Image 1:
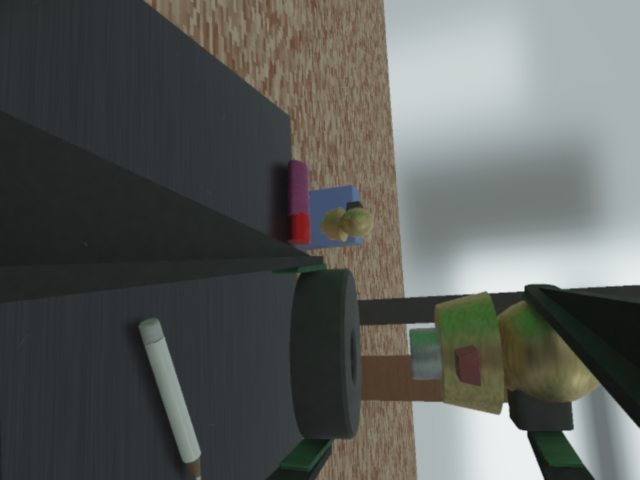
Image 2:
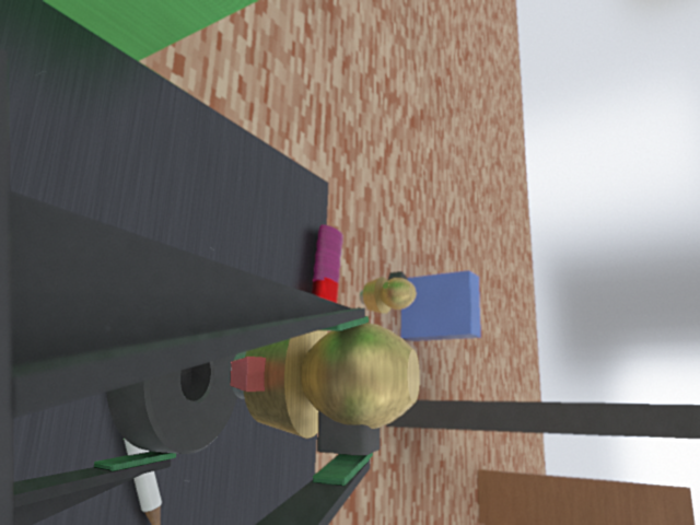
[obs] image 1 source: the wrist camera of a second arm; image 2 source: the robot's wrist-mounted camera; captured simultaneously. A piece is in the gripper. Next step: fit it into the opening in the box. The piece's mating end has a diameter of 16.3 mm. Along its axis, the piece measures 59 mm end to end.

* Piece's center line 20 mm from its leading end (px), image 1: [473, 351]
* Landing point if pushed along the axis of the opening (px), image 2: [195, 372]
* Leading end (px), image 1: [410, 353]
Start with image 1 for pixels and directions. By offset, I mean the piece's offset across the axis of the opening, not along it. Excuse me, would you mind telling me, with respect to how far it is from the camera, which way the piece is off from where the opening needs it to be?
Too near the camera
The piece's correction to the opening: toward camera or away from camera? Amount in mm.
Away from camera, 2 mm.
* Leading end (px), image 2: [242, 373]
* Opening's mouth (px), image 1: [353, 356]
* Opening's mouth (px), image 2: [198, 374]
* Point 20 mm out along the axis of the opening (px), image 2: [248, 376]
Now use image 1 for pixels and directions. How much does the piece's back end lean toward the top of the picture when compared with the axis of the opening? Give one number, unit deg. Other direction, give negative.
1
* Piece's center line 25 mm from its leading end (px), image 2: [310, 374]
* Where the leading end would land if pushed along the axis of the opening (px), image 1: [353, 354]
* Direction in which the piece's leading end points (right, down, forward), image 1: [-0.99, 0.06, 0.15]
